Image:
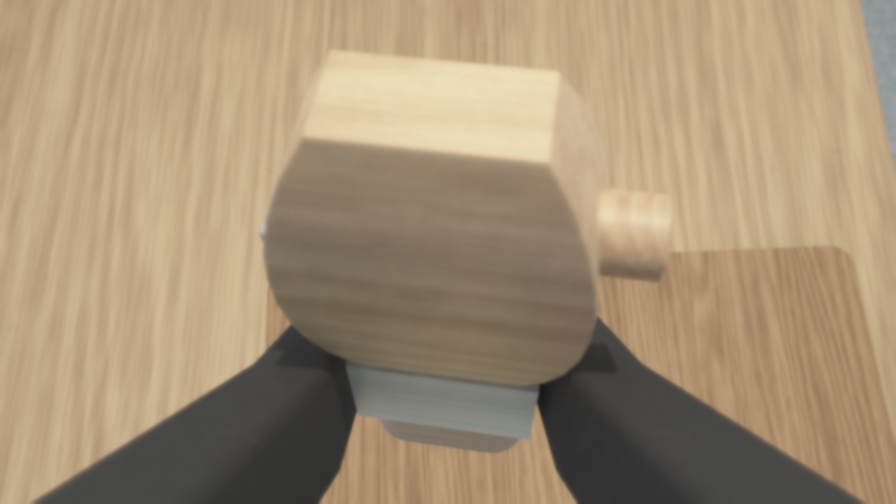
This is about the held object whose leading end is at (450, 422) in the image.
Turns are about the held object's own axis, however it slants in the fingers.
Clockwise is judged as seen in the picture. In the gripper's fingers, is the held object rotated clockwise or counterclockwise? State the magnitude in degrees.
8.9° clockwise
